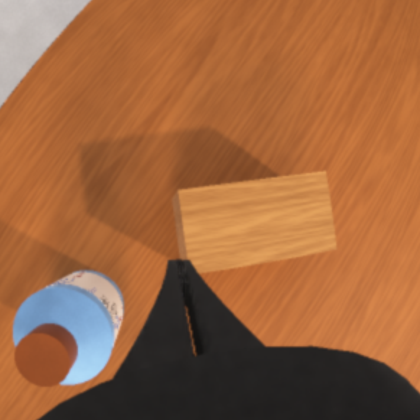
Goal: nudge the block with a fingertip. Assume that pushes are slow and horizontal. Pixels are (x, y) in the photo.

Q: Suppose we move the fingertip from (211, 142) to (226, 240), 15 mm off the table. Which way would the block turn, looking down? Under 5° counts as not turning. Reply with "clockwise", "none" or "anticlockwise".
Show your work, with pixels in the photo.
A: In the photo, it goes mostly down.
The center of mass is at (248, 222). Projected to the push's height, it's at (242, 222).
The push's line passes left of the center of mass.
Pushing down, left of the center of mass, turns it counterclockwise.
Answer: anticlockwise
